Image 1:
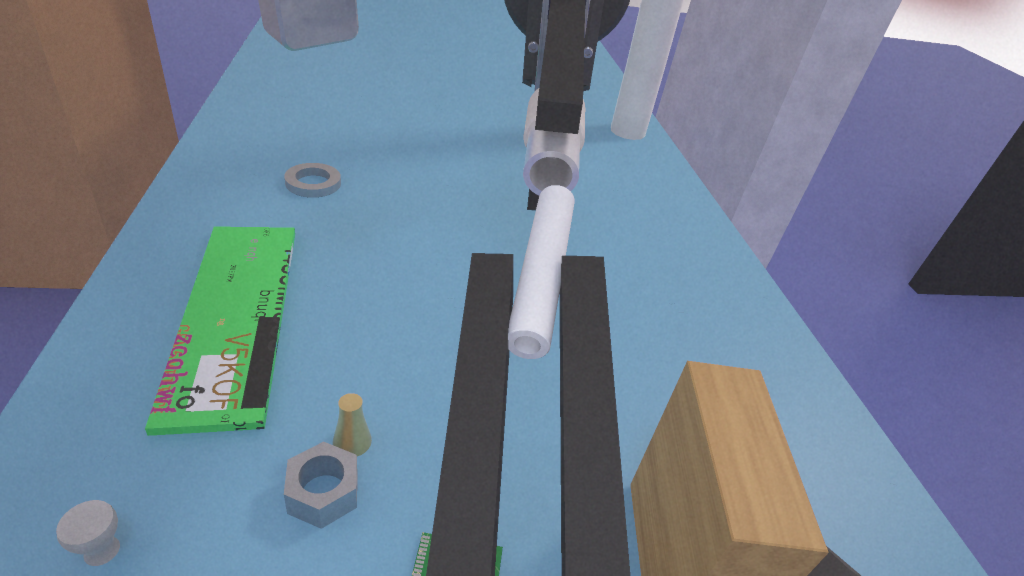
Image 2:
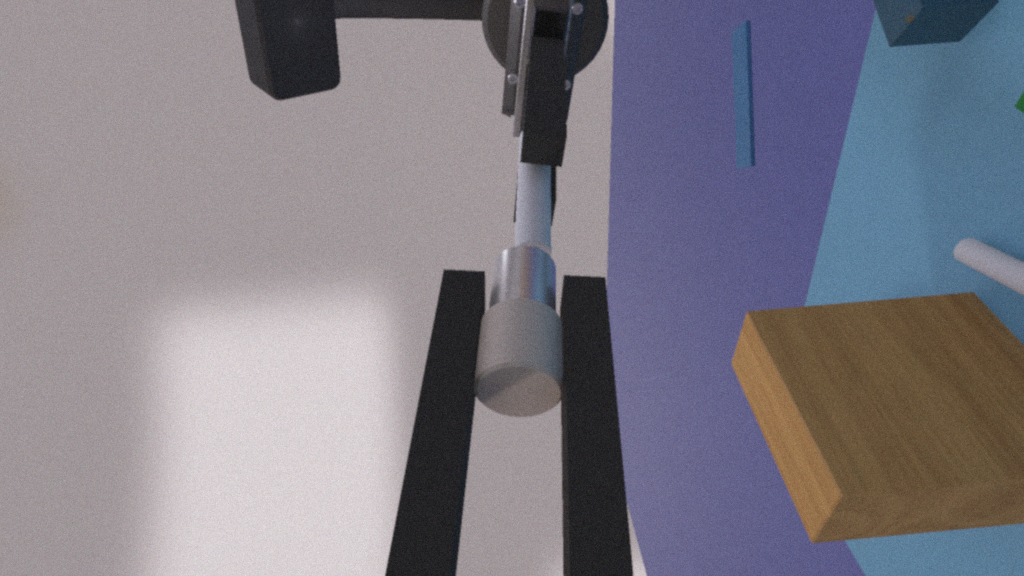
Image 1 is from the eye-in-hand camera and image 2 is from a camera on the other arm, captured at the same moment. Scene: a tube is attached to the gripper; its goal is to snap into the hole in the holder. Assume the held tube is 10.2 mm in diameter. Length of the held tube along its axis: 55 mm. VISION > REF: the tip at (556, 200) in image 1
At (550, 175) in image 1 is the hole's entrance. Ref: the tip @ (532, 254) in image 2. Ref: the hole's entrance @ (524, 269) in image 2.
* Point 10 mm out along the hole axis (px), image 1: (549, 195)
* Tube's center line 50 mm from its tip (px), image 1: (530, 328)
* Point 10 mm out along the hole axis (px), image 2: (525, 245)
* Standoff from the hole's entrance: 9.1 mm
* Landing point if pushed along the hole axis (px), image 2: (531, 276)
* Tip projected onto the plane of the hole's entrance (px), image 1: (558, 181)

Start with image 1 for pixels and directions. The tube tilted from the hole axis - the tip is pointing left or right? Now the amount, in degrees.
Right, 5°

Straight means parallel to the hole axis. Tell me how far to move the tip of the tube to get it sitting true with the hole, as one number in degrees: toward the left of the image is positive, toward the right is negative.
5°

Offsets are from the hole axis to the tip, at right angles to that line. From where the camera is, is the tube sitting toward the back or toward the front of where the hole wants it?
back

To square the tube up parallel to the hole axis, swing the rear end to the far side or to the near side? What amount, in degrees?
Far side, 1°
